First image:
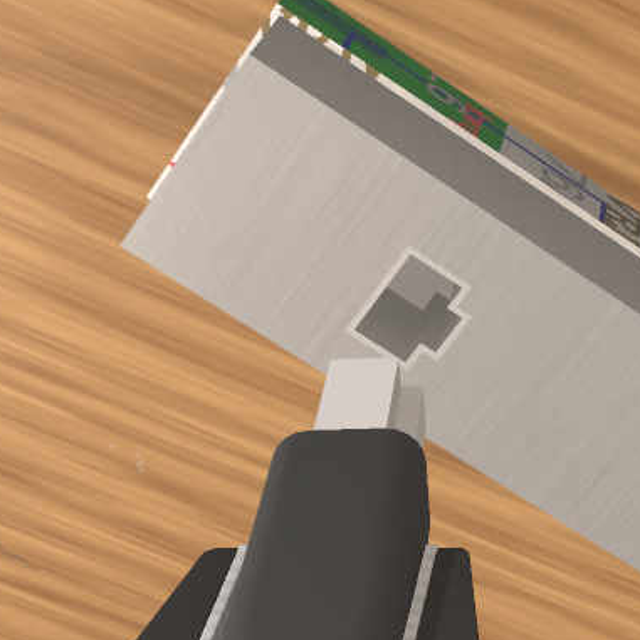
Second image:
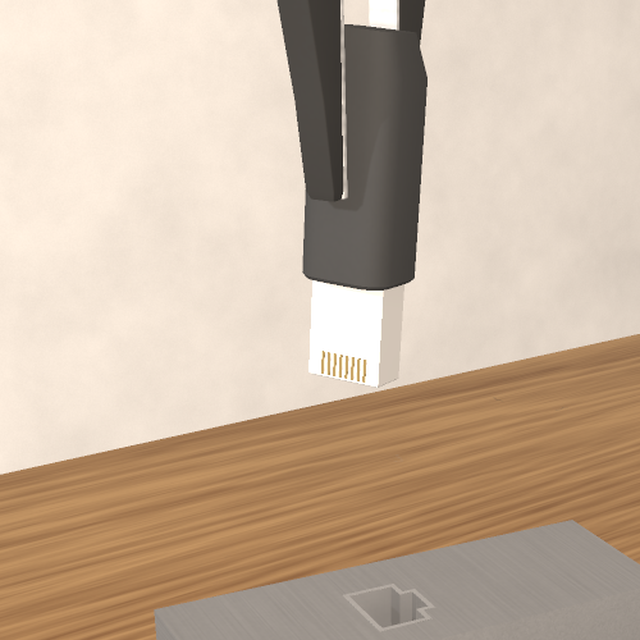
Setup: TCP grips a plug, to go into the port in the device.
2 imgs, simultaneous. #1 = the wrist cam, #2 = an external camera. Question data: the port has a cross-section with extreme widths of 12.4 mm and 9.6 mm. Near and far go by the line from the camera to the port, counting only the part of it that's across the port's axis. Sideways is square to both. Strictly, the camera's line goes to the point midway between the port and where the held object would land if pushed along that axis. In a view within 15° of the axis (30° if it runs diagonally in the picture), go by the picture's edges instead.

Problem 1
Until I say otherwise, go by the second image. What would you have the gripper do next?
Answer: Tilt the plug's back end 4° to the left, pivoting on its tip. Turn it 37° clockwise, as seen from its back end. Shift the plug 4.5 mm to the right and 4.6 mm toward the viewer. Then push it straight in.
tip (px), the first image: (369, 408)
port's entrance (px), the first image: (408, 308)
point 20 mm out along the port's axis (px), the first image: (381, 385)
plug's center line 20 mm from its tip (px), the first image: (346, 521)
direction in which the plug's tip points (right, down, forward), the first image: [-0.06, -0.41, 0.91]
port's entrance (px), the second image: (386, 606)
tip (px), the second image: (353, 376)
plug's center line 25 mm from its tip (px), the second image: (362, 210)
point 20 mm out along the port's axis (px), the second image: (385, 490)
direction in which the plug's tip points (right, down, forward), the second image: [-0.11, 0.94, 0.33]
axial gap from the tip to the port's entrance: 36.7 mm
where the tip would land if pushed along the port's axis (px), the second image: (358, 594)
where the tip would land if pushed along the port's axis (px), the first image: (420, 261)
